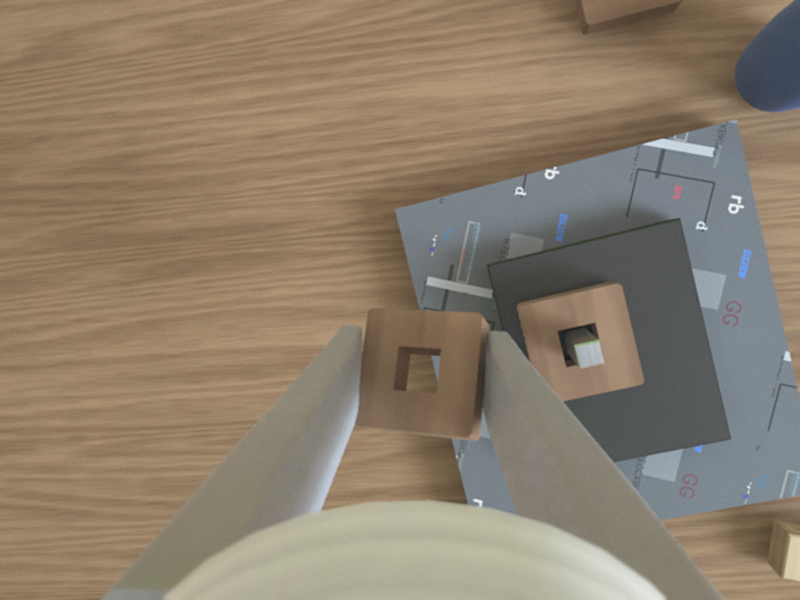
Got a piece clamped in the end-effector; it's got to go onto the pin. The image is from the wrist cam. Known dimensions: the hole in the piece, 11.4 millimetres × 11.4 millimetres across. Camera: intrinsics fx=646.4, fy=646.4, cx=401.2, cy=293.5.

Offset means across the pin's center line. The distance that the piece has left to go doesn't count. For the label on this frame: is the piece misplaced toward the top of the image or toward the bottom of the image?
Bottom
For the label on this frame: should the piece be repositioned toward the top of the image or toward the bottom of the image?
Top
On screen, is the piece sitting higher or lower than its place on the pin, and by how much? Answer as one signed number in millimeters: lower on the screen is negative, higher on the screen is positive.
-5.4 mm
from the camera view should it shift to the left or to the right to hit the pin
to the right
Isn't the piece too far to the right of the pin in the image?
No
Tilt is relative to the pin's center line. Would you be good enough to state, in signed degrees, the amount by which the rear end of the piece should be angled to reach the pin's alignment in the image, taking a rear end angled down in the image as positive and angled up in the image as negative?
+20°
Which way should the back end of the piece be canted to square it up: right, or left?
It should be canted right.
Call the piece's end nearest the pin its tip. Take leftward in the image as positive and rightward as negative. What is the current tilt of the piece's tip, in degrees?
-11°
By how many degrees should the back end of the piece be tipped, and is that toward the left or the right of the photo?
11°, toward the right.
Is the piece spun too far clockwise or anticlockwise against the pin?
clockwise
